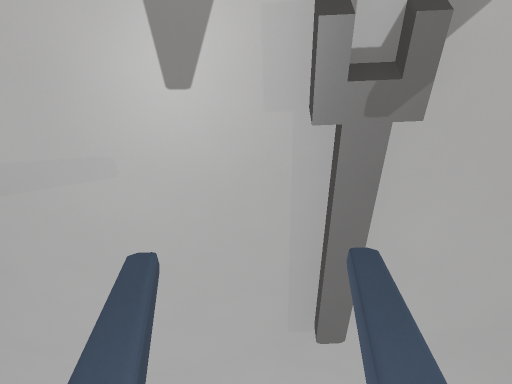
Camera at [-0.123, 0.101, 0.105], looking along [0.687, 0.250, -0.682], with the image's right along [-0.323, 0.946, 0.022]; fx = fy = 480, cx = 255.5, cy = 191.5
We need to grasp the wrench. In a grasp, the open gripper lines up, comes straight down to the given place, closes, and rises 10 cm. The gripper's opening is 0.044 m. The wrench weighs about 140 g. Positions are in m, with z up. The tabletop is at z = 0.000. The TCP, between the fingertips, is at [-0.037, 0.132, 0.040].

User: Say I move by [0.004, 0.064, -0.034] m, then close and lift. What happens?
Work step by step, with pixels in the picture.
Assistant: Open fingertips: [367, 212] and [504, 209]
Their height above the table: 0.006 m
Way in: a finger hits the wrench at [354, 223].
Answer: A finger hits the wrench on the way in.

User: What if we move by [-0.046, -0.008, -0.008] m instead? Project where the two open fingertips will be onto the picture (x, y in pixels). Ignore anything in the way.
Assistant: [166, 65] and [421, 60]

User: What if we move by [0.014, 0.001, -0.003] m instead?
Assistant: [153, 282] and [325, 278]

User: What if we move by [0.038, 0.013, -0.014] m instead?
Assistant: [181, 296] and [322, 293]

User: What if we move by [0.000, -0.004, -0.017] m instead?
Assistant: [149, 202] and [323, 198]

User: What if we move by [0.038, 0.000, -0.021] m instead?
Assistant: [144, 271] and [283, 268]

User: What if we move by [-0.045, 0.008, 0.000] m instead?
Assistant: [254, 120] and [510, 115]
